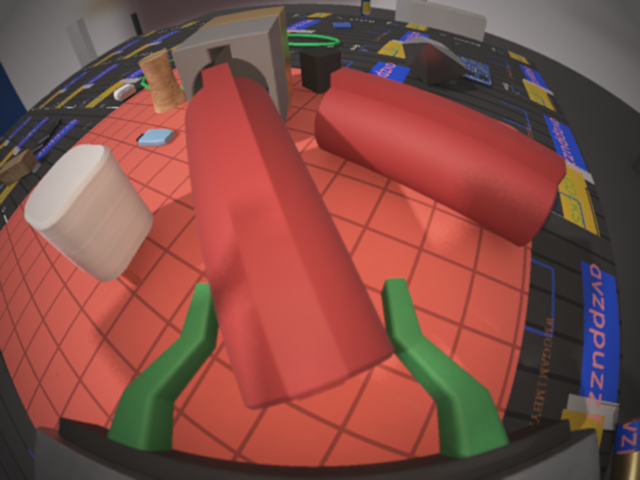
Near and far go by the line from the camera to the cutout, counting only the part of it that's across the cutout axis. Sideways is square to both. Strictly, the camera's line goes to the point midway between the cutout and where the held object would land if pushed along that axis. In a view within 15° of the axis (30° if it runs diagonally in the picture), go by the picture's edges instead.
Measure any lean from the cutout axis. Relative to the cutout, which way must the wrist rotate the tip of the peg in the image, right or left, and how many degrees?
Right, 21 degrees
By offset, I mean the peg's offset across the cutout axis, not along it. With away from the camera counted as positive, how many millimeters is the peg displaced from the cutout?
-2.9 mm
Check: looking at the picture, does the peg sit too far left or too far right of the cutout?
Too far right
